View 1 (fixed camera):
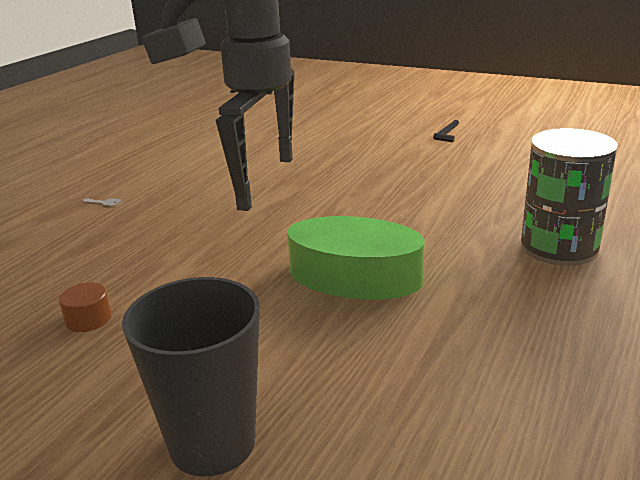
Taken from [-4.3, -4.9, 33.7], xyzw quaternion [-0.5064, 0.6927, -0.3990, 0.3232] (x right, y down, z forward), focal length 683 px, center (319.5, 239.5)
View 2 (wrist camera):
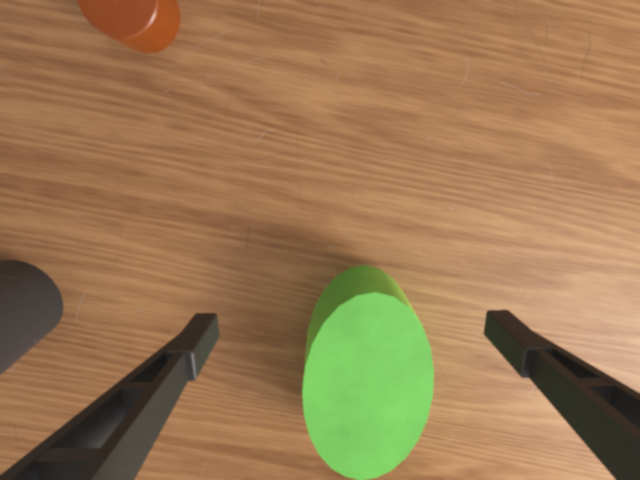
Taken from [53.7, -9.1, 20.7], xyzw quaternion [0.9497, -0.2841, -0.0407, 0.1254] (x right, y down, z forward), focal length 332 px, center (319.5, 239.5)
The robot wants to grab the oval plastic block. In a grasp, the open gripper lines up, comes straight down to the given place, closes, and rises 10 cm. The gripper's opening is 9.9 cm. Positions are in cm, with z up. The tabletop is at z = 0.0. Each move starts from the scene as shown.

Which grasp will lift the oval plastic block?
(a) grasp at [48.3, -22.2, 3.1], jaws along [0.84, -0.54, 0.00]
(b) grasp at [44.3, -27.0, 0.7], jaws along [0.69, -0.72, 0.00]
(a)
